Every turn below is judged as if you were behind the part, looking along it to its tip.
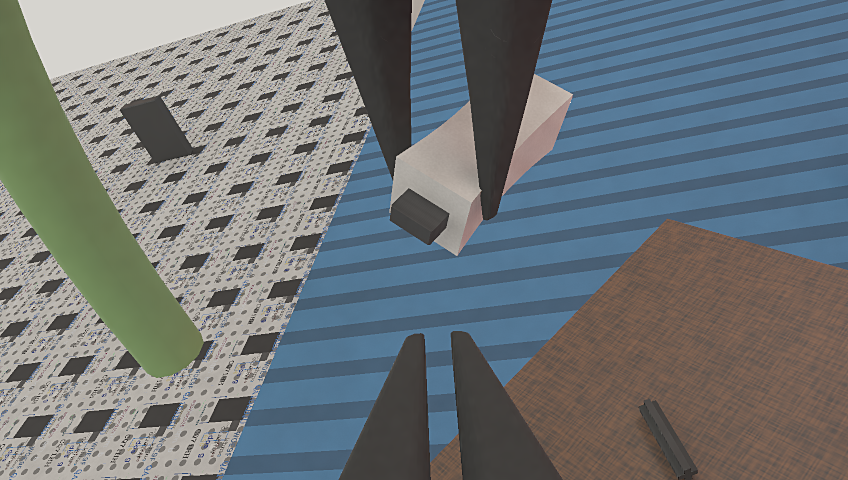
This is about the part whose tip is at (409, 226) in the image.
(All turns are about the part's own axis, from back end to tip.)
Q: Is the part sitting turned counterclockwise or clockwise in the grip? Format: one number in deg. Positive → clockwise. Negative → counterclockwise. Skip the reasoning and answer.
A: -27
